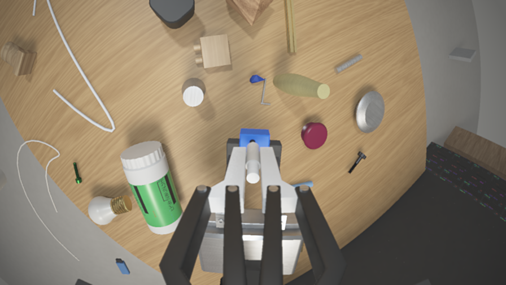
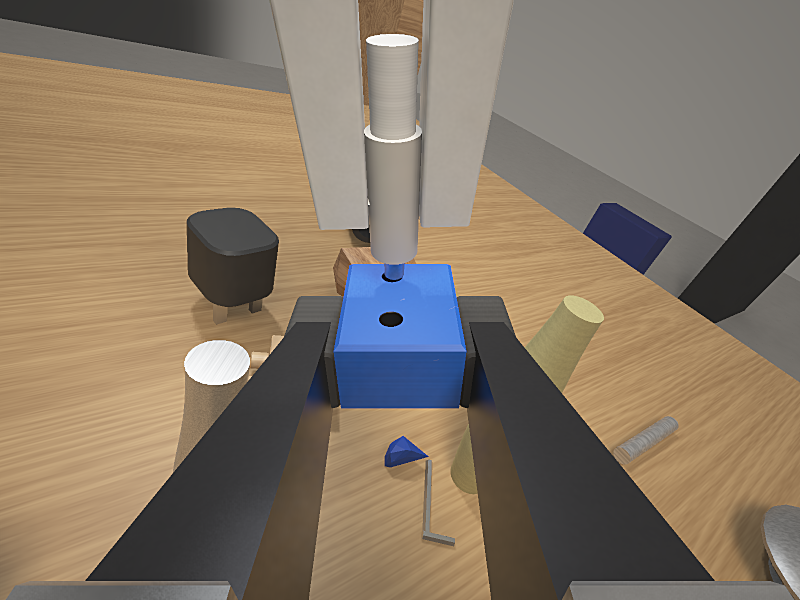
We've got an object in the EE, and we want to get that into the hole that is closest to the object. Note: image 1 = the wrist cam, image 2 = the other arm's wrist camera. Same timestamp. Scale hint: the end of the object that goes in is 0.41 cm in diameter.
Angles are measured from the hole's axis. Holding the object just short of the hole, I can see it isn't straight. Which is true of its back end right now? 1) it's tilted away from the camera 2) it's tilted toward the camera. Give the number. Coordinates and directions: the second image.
2
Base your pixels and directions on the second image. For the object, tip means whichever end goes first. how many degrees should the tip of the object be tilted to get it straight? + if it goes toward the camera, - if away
+7°
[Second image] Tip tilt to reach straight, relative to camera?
7° toward the camera.
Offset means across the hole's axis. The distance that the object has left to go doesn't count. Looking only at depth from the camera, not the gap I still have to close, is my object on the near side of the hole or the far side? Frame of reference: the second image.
It's on the near side.
